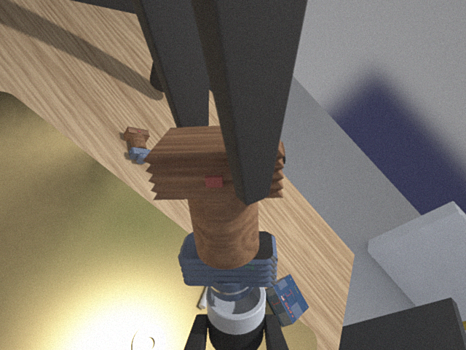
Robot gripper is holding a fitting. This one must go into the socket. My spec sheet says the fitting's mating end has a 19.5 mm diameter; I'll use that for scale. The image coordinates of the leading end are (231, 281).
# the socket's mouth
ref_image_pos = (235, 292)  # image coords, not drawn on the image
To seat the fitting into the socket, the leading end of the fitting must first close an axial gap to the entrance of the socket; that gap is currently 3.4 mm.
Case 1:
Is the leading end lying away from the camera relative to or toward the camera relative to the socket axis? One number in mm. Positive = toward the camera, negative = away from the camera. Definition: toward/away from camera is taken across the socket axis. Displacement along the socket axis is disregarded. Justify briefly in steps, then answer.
Leading end at (231, 281), socket at (235, 292)
Gap along the axis ≈ 3.4 mm
Pushed straight in, it lands at (231, 287)
Its miss has a component of 4.6 px away from the camera
Scale that way ≈ 1.88 px/mm
Offset = 4.6 / 1.88 = 2.4 mm
So: -2.4
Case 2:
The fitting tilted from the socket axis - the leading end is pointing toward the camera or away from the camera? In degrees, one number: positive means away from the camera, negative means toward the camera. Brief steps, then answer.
If it were straight, the fitting would be seen about 45° from end-on
It's seen about 39° from end-on
Its rear end leans 45 - 39 = 6° toward the camera, so its leading end points away from the camera
So: 6
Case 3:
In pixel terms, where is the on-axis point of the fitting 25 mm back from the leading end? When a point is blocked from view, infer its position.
(227, 237)
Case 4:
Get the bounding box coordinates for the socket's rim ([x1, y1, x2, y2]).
[211, 274, 260, 314]
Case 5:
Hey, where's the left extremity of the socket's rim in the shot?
(211, 292)
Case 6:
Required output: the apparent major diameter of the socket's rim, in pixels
50
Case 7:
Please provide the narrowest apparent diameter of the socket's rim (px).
40
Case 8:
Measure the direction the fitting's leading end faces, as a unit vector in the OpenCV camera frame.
[0.07, 0.87, 0.48]
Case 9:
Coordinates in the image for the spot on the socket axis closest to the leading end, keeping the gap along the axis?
(235, 286)
